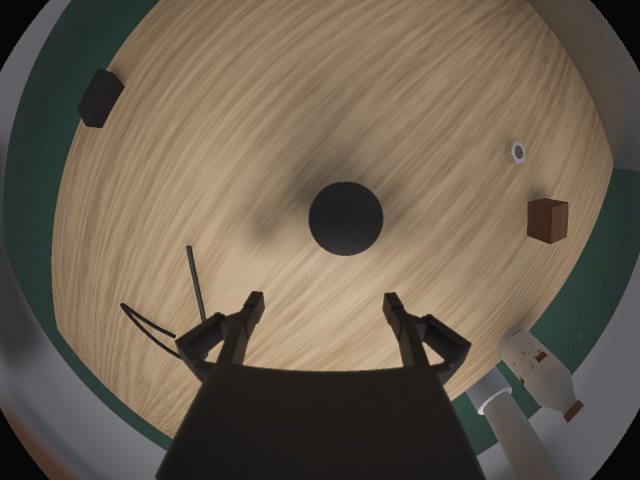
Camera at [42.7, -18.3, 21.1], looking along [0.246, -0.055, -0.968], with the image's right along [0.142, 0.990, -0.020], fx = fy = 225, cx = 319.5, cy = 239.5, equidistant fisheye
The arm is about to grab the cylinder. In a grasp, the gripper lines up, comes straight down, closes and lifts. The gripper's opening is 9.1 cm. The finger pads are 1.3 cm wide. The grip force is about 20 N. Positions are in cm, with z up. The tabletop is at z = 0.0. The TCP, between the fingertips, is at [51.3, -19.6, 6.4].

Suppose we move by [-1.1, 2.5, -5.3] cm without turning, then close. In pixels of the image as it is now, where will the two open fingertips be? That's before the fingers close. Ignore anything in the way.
[300, 260] and [394, 260]

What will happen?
The fingers miss it, and close on air.
